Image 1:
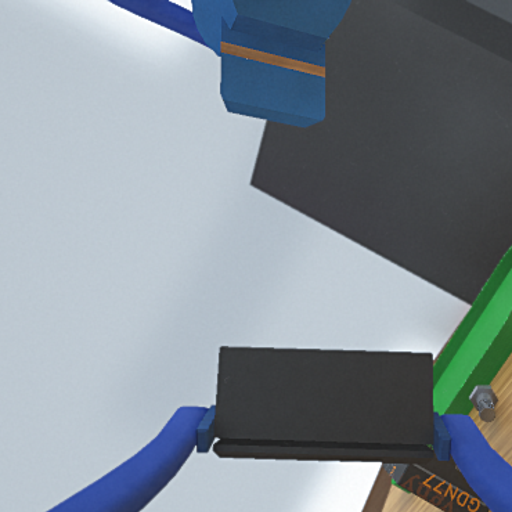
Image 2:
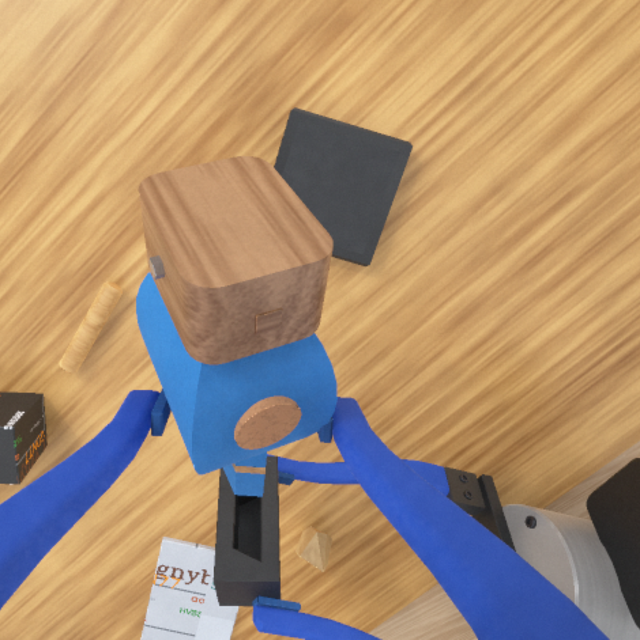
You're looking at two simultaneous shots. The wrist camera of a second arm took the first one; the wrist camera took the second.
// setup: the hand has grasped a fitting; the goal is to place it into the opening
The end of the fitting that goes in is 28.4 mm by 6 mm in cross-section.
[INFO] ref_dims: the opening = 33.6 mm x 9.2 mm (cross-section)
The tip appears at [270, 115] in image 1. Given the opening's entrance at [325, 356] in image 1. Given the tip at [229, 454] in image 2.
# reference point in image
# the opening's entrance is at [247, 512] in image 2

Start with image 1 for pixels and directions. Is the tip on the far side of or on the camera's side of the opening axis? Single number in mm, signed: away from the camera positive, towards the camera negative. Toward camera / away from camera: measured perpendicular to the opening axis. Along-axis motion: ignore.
+2.1
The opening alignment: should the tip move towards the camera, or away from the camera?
Towards
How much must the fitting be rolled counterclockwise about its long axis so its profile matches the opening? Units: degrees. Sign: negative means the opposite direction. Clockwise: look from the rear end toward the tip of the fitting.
-24
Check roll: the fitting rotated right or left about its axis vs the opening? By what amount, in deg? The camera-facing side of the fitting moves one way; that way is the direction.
Right, 24°
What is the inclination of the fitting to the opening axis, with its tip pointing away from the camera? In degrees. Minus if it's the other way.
+4
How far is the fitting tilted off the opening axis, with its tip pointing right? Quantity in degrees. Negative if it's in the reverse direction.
+2
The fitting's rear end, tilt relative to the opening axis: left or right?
Left
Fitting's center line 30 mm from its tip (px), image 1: [271, 8]
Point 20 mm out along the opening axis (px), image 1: [328, 275]
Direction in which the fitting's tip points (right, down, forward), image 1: [0.00, 0.99, -0.12]
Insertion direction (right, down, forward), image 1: [-0.03, 0.98, -0.20]
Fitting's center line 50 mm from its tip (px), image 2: [230, 321]
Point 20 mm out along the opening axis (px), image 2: [244, 483]
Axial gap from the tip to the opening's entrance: 63.3 mm
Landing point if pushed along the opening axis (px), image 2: [243, 558]
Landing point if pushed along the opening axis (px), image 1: [258, 355]
